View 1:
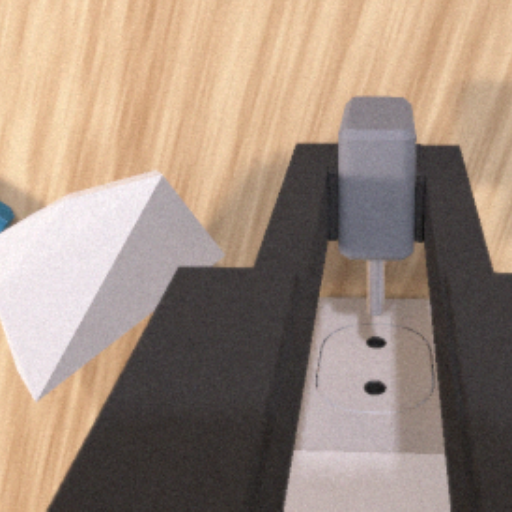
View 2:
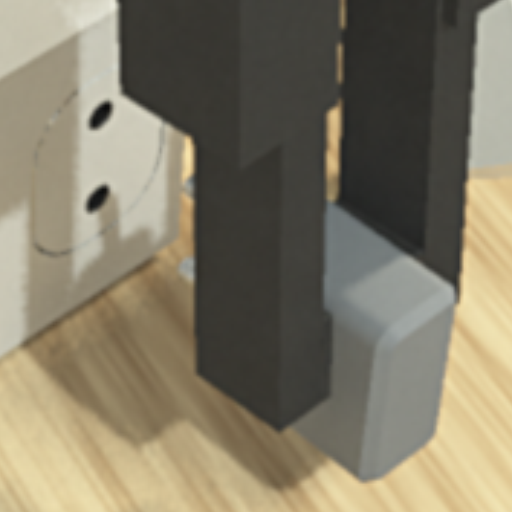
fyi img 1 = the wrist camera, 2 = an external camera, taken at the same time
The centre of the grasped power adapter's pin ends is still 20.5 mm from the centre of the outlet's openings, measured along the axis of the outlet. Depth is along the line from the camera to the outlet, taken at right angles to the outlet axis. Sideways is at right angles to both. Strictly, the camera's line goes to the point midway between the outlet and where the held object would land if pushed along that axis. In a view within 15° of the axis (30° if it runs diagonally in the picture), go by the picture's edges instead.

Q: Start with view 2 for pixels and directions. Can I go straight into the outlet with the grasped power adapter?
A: Yes. It's lined up and straight, so push it straight in.
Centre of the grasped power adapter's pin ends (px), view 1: x=376, y=291
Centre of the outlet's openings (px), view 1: x=375, y=363
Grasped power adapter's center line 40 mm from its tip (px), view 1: x=377, y=142
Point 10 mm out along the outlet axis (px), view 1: x=375, y=329
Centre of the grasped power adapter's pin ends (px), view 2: x=187, y=224
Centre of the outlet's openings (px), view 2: x=99, y=157
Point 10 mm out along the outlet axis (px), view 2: x=141, y=189
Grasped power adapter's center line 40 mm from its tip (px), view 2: x=376, y=364
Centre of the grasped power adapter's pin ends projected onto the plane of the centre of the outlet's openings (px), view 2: x=99, y=157
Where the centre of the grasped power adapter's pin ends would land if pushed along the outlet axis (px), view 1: x=375, y=363
